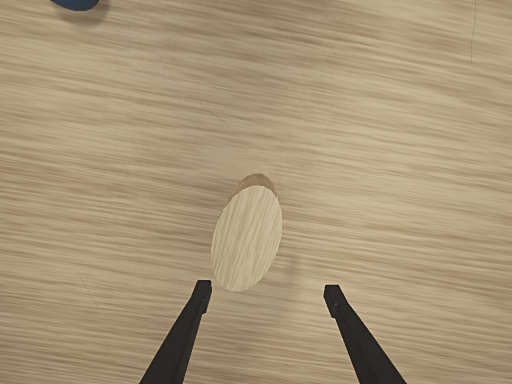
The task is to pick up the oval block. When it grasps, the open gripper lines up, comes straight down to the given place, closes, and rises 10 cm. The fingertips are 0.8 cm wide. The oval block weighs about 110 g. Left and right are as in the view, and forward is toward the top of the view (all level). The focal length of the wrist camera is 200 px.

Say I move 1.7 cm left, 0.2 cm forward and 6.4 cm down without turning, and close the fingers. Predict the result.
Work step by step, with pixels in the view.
Open fingertips: (208, 234) and (284, 237)
Their height above the table: 1.7 cm
Way in: clear.
The fingers overlap it by 2.7 cm from their tips.
Width at the pads: 5.4 cm
Once gripped, the pads press on it about 5° from head-on.
Weight: about 110 g
Center of mass: (247, 230), 0.9 cm horizontally from the middle of where it's gripped
The pads can hold that.
Answer: It's held firmly, and lifts cleanly.

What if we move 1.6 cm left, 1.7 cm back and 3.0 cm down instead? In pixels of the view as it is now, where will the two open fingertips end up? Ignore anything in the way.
(202, 275) and (291, 278)

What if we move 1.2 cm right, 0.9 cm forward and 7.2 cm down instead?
(239, 224) and (313, 226)
